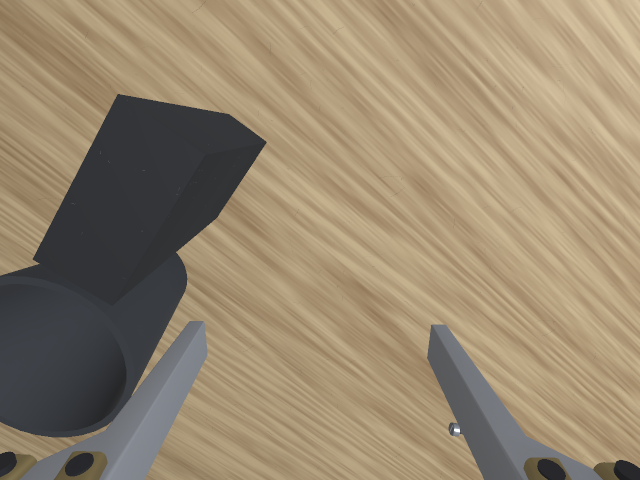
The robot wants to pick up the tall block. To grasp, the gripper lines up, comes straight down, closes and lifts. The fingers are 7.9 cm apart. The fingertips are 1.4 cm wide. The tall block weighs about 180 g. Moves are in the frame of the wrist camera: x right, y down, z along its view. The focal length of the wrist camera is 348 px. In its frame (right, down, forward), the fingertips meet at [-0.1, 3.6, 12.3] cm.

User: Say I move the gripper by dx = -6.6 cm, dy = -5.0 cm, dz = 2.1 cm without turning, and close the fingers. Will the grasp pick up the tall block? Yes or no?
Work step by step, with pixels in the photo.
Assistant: Open fingertips: [63, 205] and [253, 207]
Their height above the table: 8.3 cm
Way in: clear.
The fingers overlap it by 3.9 cm from their tips.
Width at the pads: 4.2 cm
Once gripped, the pads press on it about 5° from head-on.
Weight: about 180 g
Center of mass: [187, 181], 0.9 cm horizontally from the middle of where it's gripped
The pads can hold that.
Answer: Yes

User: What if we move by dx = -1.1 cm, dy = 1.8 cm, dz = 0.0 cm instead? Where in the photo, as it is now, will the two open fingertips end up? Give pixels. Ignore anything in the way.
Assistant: [176, 388] and [399, 391]

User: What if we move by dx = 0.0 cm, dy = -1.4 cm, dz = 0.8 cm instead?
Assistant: [213, 295] and [422, 298]

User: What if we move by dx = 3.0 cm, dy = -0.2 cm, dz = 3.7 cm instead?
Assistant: [298, 312] and [469, 314]

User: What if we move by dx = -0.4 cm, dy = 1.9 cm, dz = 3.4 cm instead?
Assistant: [221, 358] and [396, 361]

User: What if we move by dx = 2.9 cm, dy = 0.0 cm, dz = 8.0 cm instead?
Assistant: [300, 299] and [434, 301]

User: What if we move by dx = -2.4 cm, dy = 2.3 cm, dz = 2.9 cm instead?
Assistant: [174, 371] and [354, 374]

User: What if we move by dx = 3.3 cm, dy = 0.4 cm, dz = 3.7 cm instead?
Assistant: [304, 325] and [476, 327]
